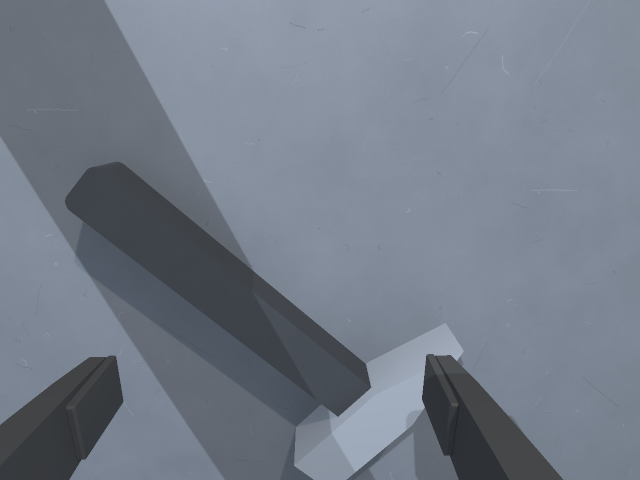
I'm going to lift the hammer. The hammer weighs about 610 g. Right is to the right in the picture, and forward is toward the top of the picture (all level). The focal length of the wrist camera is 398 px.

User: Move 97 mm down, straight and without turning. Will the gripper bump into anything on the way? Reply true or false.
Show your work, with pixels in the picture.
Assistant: Path of the gripper's tip: [273, 377] to [290, 256]
Height above the table: 109 mm to 12 mm
After 88 mm, a finger hits the hammer at [202, 250].
Answer: true

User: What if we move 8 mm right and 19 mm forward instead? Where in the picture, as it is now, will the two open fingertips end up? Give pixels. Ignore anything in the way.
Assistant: [141, 315] and [460, 314]

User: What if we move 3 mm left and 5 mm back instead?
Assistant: [111, 393] and [410, 391]
